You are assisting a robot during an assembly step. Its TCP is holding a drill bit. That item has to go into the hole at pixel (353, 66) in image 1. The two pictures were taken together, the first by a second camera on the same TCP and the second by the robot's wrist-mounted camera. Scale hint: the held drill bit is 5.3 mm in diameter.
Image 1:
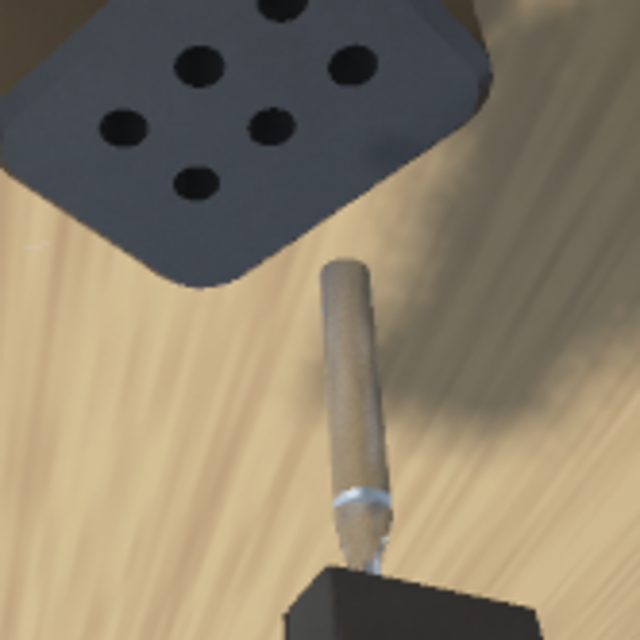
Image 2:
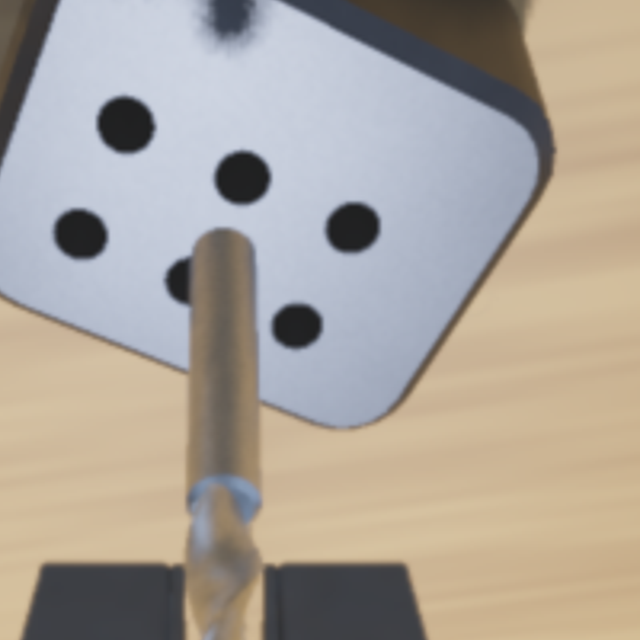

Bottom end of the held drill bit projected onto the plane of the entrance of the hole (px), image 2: (225, 122)
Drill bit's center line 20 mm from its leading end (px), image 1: (356, 424)

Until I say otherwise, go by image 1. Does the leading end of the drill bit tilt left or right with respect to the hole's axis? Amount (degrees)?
3° right

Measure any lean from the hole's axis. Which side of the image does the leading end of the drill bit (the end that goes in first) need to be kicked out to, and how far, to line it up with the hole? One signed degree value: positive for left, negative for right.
3°

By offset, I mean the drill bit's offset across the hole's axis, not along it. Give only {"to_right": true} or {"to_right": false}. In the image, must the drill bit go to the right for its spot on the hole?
{"to_right": true}

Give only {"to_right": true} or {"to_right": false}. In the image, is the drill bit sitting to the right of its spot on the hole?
{"to_right": false}
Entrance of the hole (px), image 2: (125, 125)
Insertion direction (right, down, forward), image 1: [-0.08, -0.81, 0.58]
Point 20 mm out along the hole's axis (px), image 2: (113, 240)
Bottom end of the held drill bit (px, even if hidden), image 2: (223, 252)
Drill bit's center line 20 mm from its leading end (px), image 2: (223, 416)

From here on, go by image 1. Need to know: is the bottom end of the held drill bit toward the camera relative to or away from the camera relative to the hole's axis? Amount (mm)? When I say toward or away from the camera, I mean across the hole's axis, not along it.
8 mm away

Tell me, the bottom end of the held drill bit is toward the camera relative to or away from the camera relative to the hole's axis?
Away
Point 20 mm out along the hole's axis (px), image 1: (378, 194)
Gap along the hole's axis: 22 mm

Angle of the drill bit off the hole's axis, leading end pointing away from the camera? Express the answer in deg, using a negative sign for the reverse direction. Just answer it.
2

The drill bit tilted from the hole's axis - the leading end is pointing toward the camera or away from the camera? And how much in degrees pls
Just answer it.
2° away
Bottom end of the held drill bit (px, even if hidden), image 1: (344, 272)
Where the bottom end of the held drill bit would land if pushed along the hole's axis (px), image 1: (319, 128)

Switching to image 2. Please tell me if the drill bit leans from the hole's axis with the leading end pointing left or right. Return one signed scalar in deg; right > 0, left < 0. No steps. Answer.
-1

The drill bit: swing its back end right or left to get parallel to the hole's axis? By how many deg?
1° left
